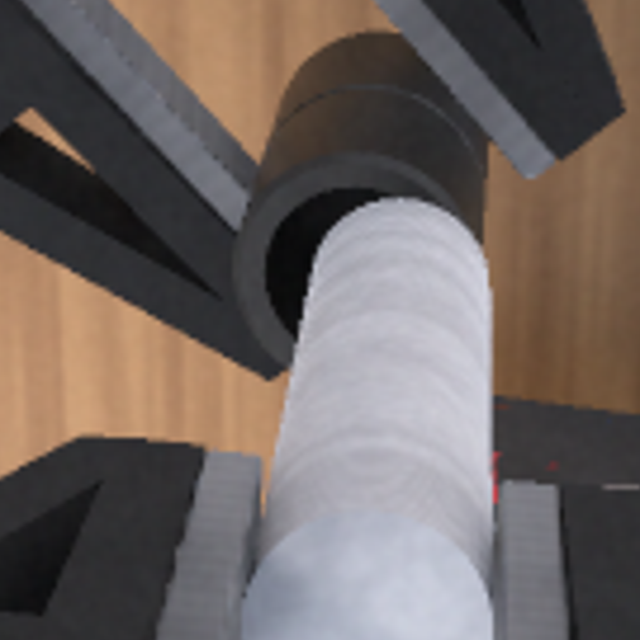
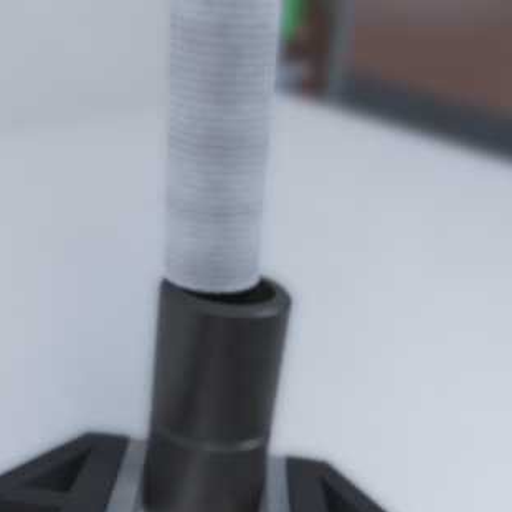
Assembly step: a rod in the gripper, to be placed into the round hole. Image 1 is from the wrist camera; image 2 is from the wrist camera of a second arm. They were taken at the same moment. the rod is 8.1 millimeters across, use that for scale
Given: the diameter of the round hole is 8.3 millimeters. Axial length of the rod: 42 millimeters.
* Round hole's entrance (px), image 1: (355, 276)
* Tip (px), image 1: (400, 286)
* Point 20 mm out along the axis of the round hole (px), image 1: (324, 435)
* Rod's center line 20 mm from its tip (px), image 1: (387, 420)
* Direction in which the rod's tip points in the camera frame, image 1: [-0.02, -0.44, 0.90]
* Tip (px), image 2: (211, 273)
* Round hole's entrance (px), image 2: (226, 286)
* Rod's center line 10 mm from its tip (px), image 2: (217, 146)
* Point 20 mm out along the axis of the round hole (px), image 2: (259, 7)
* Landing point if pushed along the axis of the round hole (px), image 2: (210, 278)
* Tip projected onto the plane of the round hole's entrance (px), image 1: (401, 283)
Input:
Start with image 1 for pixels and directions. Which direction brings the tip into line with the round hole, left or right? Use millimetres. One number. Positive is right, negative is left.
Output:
-2.1
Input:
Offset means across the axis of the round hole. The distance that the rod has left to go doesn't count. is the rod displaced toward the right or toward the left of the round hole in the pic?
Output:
toward the right
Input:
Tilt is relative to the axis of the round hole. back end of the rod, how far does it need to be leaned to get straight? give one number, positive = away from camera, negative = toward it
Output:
+3°
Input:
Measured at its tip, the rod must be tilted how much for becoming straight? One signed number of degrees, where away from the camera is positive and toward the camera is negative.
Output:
-3°
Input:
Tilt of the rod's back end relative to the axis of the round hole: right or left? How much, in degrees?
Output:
1° right
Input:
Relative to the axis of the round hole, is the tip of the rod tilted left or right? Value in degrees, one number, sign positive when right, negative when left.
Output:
-1
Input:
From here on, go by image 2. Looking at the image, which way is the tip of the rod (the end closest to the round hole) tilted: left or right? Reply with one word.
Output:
right
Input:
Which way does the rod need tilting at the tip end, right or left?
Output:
Left
